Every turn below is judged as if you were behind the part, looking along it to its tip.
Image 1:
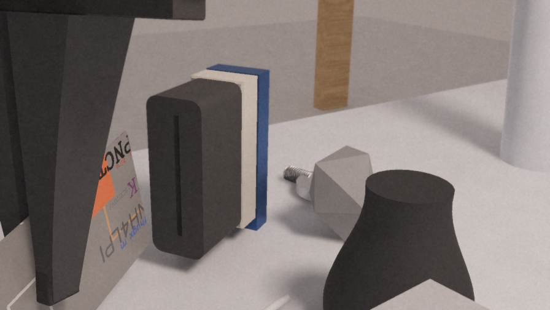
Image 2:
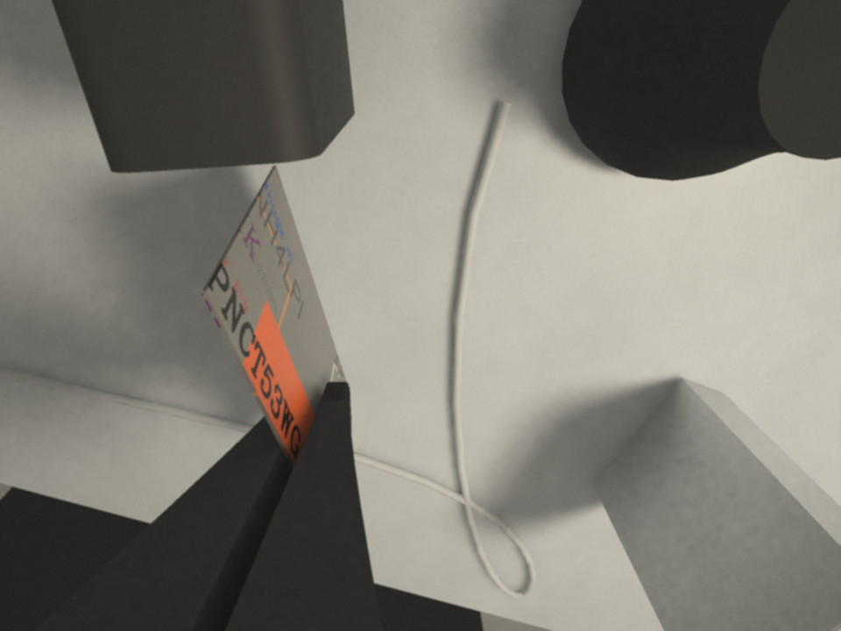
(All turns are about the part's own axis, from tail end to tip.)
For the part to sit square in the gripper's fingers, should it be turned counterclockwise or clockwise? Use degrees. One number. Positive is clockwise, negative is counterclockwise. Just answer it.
-1
